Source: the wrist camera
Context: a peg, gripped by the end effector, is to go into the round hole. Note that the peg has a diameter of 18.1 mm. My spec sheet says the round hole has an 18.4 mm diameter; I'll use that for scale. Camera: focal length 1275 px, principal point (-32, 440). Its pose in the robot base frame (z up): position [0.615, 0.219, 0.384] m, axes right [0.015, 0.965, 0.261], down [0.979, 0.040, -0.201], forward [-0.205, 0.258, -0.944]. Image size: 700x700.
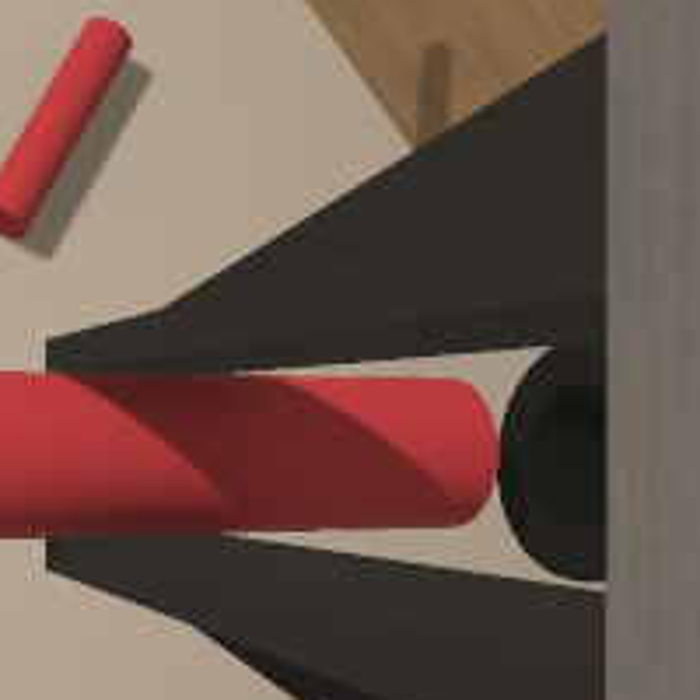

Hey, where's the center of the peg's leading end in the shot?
(447, 452)
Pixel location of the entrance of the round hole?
(581, 456)
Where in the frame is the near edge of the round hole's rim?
(644, 461)
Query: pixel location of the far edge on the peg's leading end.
(402, 448)
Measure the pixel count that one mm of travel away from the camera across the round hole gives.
6.5
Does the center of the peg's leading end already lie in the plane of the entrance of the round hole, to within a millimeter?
No
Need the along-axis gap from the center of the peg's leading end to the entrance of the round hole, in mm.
11 mm
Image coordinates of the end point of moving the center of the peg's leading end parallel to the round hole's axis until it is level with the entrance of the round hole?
(521, 458)
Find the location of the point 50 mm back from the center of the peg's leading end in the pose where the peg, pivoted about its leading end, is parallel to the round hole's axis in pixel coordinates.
(59, 421)
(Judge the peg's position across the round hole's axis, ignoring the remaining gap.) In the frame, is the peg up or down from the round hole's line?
It's down from the line in the frame.
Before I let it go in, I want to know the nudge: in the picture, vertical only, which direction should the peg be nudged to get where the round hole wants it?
Up
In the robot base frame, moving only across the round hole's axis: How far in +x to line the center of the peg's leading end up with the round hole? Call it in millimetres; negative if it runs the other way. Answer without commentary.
2
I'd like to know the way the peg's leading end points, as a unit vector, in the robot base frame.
[-0.05, 1.00, -0.02]
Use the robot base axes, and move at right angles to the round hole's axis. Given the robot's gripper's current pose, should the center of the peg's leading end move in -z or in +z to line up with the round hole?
+z
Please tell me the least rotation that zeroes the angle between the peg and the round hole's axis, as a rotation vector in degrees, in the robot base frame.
[-1, 0, -4]
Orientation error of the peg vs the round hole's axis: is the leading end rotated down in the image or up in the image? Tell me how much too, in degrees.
Up, 4 degrees
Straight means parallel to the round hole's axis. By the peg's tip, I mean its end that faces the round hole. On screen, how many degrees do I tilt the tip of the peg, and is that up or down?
4°, down
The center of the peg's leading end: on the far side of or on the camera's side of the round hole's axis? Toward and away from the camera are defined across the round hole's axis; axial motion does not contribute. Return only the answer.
Far side
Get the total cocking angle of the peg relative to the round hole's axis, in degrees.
4 degrees
